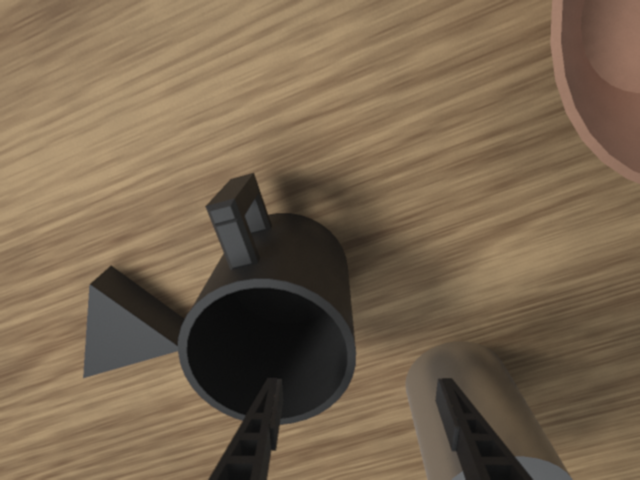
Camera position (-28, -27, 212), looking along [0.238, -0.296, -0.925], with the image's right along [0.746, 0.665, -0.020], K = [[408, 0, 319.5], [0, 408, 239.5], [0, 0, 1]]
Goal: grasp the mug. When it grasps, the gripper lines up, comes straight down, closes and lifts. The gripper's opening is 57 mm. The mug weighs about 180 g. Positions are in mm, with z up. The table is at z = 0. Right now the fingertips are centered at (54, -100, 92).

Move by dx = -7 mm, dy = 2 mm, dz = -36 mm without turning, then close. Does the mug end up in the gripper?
Yes.

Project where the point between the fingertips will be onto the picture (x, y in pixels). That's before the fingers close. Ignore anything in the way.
(346, 320)

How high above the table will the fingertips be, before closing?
56 mm

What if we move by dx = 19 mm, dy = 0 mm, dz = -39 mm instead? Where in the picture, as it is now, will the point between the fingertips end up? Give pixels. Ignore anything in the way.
(382, 351)

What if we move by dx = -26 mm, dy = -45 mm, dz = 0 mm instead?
(230, 419)

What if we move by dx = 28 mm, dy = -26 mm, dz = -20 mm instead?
(360, 423)
